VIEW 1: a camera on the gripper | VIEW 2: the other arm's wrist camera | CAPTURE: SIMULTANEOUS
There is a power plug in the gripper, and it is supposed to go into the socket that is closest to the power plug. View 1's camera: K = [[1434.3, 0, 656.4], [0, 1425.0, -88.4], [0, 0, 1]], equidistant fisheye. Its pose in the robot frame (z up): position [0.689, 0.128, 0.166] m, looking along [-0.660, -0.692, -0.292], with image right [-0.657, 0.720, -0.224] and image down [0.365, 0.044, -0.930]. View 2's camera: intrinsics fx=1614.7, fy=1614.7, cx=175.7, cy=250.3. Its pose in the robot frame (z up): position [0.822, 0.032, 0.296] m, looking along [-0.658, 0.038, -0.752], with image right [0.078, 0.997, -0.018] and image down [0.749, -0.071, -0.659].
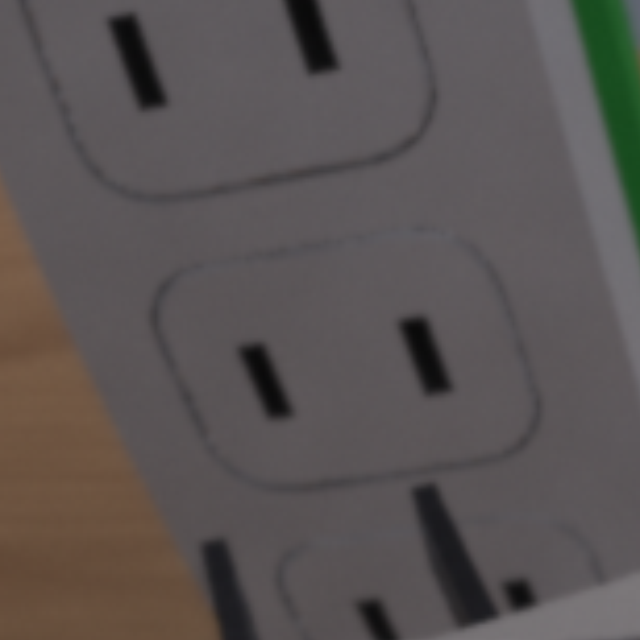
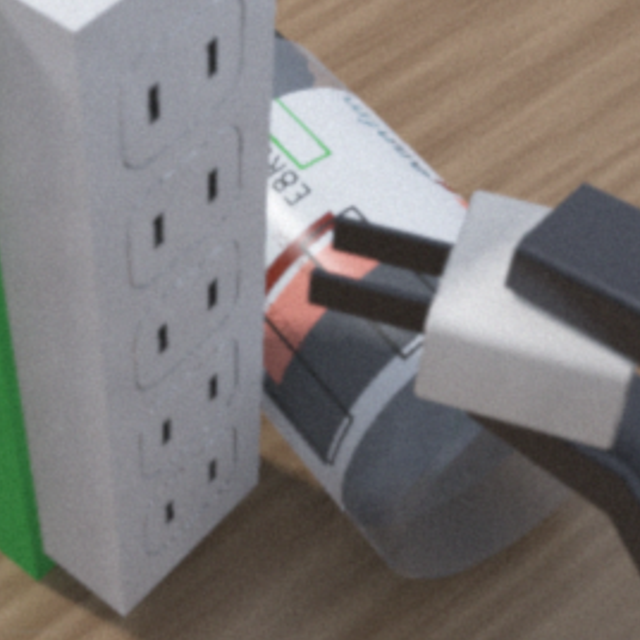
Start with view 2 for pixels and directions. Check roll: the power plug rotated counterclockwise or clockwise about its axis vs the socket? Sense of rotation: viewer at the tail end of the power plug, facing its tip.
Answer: clockwise

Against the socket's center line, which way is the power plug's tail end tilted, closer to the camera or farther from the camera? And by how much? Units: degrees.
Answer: farther, 13°

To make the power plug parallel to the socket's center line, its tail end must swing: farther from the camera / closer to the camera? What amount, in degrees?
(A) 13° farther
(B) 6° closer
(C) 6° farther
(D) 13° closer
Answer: D

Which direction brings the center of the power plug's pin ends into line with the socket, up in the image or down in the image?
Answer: down

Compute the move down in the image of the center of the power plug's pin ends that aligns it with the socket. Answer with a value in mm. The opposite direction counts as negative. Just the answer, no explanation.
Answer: 4.6

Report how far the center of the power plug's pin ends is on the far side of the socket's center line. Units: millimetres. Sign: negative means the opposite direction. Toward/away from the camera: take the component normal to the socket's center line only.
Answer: 0.1

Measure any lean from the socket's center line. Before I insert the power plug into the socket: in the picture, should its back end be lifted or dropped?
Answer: Dropped
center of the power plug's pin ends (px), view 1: [328, 550]
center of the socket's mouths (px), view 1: [344, 369]
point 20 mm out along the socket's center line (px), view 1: [295, 548]
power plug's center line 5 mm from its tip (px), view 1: [346, 600]
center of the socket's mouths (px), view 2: [185, 208]
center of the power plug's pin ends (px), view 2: [320, 257]
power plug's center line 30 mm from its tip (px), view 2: [518, 309]
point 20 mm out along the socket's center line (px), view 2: [285, 271]
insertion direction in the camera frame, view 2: [-0.75, -0.49, 0.45]
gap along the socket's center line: 23.6 mm
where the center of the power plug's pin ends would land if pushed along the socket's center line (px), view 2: [201, 183]
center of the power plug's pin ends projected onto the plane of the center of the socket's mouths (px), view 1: [382, 334]
